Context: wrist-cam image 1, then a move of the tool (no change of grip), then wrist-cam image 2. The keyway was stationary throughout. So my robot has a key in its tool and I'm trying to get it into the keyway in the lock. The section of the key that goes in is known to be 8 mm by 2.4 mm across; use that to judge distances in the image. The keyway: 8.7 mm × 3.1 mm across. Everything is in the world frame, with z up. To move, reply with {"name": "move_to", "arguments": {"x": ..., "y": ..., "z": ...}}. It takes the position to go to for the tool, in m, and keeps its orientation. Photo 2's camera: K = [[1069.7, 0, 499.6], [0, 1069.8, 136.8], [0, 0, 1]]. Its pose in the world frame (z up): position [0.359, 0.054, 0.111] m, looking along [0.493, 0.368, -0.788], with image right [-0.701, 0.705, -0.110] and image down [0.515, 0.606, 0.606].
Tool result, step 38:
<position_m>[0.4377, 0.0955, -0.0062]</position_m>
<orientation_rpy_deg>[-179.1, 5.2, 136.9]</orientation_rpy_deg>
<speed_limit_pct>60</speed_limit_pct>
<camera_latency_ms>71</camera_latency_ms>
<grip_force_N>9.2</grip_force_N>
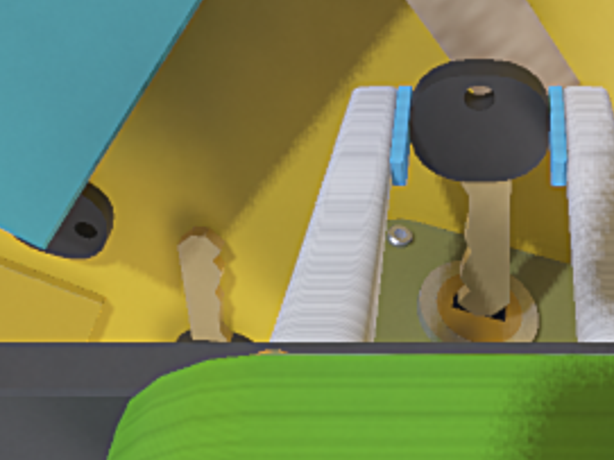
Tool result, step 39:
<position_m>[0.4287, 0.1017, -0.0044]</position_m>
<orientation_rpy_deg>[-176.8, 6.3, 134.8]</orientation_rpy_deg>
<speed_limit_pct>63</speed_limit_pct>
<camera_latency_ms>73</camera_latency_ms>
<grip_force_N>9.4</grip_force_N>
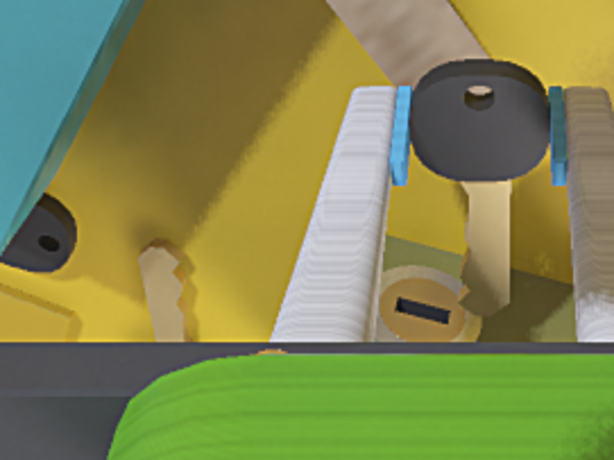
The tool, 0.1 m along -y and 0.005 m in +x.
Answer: {"name": "move_to", "arguments": {"x": 0.4337, "y": 0.0017, "z": -0.0044}}
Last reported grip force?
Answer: 9.4 N
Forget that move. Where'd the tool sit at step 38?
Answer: [0.4377, 0.0955, -0.0062]
